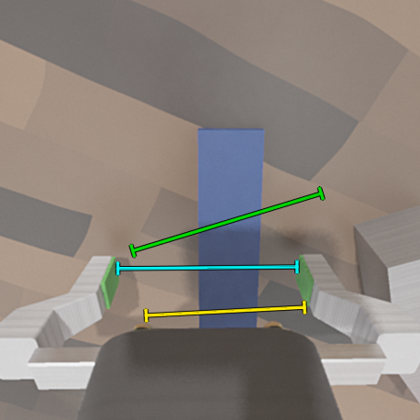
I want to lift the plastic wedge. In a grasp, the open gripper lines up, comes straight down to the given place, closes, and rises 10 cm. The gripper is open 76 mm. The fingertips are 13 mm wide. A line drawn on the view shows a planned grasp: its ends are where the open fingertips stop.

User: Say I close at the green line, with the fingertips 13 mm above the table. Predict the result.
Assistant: It slips out of the fingers as they lift.
